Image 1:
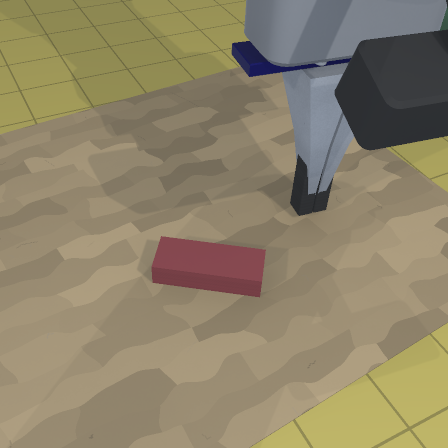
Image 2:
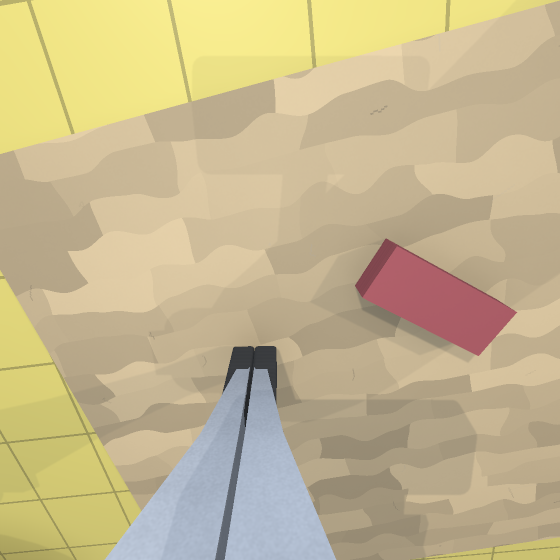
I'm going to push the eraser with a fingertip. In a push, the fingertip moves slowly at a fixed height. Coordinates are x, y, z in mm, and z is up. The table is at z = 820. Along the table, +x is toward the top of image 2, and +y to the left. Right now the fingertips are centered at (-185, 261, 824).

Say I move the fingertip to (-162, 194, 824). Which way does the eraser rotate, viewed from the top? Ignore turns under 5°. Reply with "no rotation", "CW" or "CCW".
no rotation

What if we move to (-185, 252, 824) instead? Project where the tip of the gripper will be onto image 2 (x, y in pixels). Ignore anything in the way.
(276, 358)

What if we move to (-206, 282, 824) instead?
(207, 398)
